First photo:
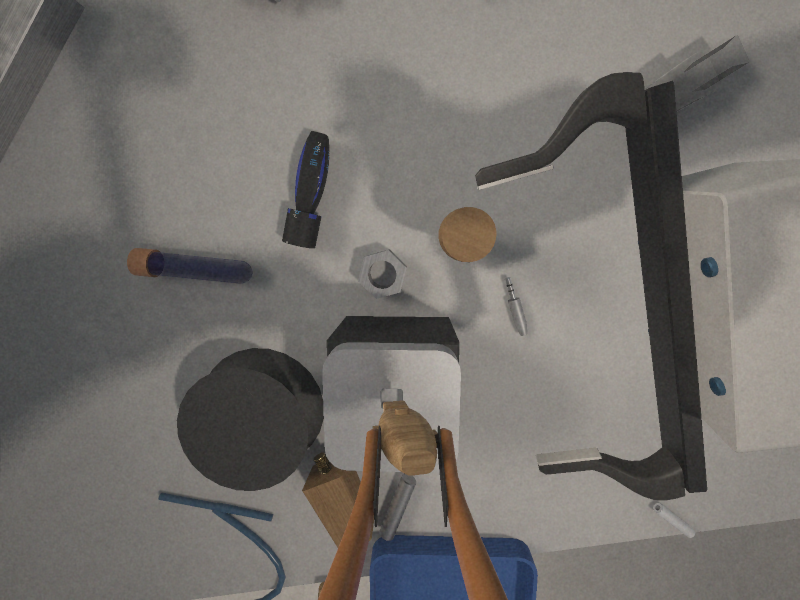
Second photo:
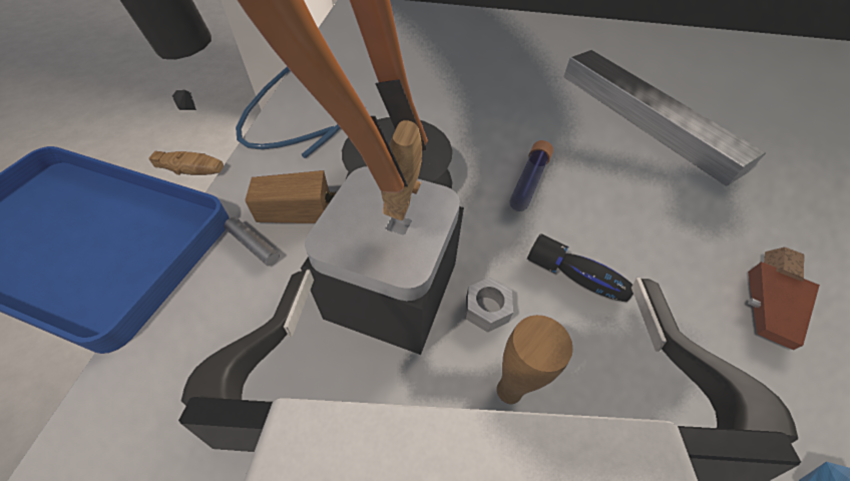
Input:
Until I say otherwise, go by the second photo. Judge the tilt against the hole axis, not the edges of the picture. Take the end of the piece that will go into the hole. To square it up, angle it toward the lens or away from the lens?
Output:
Toward the lens
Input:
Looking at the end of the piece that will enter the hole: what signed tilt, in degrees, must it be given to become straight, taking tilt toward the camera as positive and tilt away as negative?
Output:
14°
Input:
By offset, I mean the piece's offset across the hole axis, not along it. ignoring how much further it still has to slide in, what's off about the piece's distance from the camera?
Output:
it's too close
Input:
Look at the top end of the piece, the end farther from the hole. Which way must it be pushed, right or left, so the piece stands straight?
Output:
Left
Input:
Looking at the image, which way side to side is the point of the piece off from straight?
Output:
Left
